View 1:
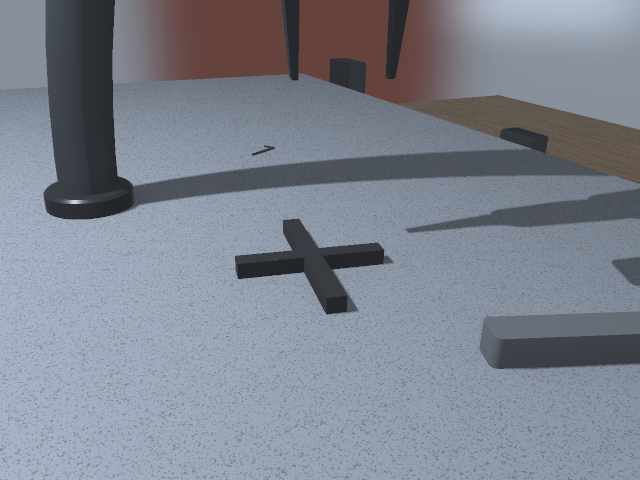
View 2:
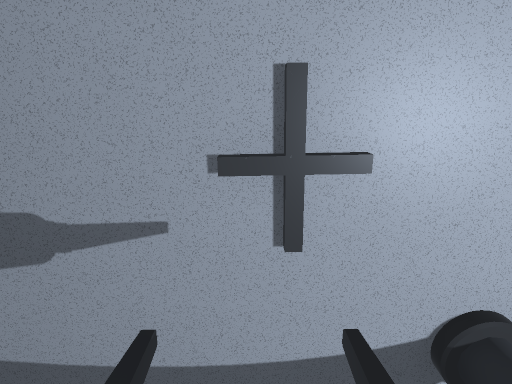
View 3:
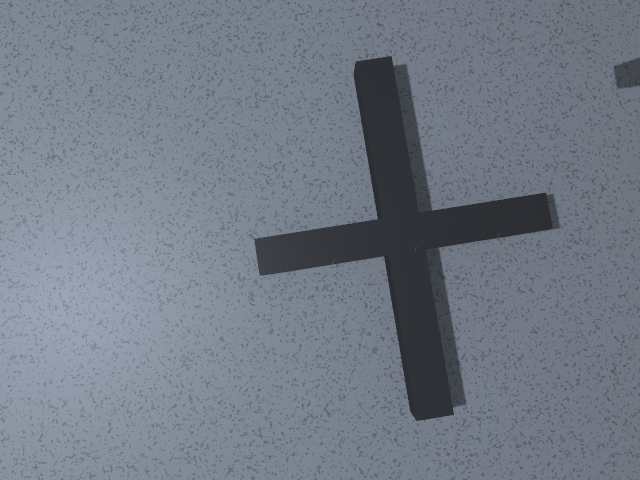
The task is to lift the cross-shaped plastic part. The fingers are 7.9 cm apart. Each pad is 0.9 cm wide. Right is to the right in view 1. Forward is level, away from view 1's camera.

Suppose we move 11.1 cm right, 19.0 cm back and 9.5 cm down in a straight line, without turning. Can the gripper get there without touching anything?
Yes
